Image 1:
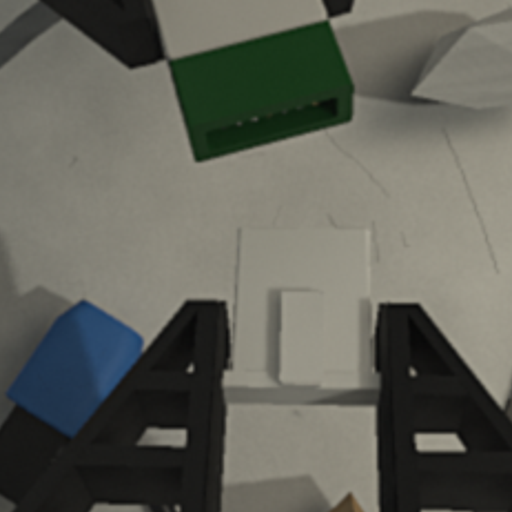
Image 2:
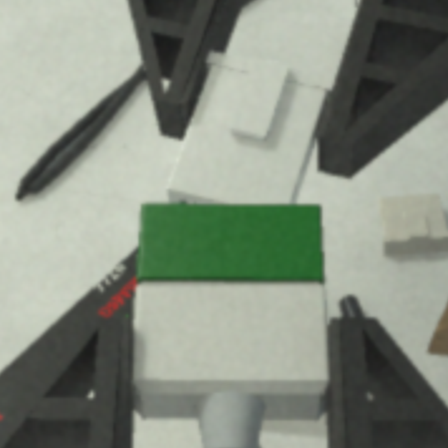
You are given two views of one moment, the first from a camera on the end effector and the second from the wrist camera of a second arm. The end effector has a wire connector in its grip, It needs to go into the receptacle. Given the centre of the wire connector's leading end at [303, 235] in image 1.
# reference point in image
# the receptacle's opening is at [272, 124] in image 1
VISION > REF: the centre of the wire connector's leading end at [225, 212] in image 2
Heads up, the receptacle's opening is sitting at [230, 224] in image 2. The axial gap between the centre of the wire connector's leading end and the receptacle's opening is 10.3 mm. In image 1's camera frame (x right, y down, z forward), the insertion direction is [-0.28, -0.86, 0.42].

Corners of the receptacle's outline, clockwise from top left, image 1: [204, 132], [338, 96], [338, 117], [208, 151]
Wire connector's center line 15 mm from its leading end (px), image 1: [302, 337]
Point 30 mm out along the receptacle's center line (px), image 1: [345, 341]
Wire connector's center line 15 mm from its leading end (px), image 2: [257, 120]
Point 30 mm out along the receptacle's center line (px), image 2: [231, 41]
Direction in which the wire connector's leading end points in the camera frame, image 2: [-0.30, 0.87, -0.39]
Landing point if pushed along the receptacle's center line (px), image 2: [225, 277]
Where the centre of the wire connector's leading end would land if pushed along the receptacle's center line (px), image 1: [281, 170]
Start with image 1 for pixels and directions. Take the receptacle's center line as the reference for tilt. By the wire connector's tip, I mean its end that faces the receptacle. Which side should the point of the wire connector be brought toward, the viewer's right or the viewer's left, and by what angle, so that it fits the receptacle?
The viewer's left, 16°
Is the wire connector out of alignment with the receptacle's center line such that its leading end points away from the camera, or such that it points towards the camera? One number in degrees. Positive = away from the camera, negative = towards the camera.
10
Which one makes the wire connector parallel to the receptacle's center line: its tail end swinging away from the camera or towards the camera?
Away
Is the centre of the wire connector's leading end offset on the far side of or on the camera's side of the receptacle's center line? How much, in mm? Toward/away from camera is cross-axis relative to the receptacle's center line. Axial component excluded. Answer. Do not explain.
12.1 mm to the far side
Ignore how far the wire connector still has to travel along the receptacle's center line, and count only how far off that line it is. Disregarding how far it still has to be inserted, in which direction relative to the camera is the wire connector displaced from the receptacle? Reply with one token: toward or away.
away
